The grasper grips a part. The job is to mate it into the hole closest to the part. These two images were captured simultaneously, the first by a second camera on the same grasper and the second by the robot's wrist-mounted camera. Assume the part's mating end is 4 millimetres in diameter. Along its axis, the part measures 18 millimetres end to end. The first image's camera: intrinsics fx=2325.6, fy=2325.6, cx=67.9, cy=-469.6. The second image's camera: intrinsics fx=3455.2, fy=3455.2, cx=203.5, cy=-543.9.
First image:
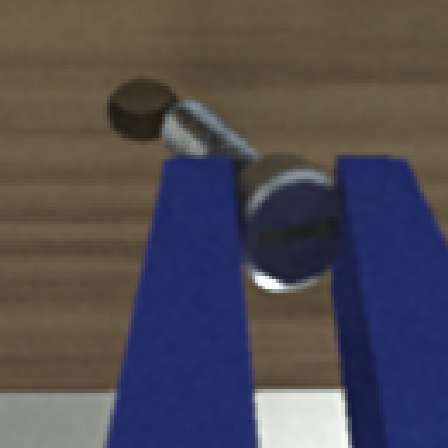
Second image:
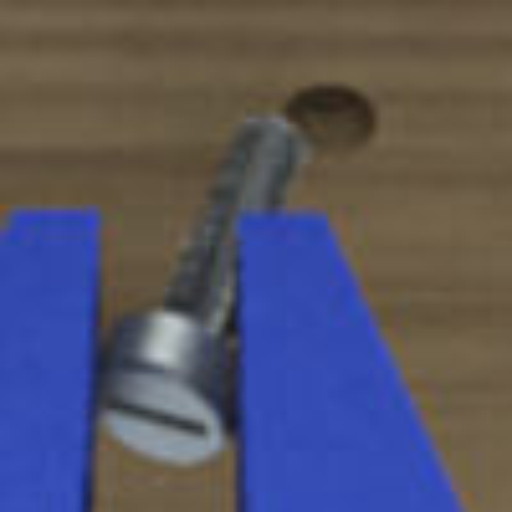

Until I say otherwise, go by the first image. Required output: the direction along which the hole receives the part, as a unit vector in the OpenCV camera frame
[0.00, -0.31, 0.95]

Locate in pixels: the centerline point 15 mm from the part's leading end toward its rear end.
(276, 212)

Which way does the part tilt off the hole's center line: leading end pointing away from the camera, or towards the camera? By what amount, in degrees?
Away, 10 degrees

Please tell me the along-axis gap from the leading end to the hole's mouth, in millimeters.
1.7 mm

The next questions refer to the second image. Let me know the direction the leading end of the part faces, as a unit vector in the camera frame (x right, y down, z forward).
[0.33, -0.60, 0.73]

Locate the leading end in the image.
(273, 139)

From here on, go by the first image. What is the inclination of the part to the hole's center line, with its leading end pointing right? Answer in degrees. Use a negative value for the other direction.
-20

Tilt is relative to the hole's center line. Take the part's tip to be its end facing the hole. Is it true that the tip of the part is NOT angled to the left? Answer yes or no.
no

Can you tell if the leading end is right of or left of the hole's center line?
Right

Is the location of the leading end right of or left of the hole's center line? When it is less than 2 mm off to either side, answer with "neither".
Right

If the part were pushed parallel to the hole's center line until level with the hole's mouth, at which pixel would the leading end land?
(185, 113)

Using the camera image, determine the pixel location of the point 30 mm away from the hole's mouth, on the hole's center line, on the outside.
(159, 398)

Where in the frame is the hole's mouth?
(143, 110)

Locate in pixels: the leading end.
(186, 126)

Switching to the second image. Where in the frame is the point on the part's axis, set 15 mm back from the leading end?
(178, 364)

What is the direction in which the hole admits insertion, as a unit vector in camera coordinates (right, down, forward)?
[0.00, -0.48, 0.88]

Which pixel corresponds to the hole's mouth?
(328, 122)

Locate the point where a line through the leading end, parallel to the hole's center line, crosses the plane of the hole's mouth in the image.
(273, 118)

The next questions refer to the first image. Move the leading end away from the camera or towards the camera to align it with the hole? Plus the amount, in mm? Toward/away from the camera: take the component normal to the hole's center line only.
Towards, 0.4 mm

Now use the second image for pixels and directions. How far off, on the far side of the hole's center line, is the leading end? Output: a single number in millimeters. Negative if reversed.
-0.4

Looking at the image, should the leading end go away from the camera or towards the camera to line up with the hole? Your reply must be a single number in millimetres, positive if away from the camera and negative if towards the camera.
+0.4
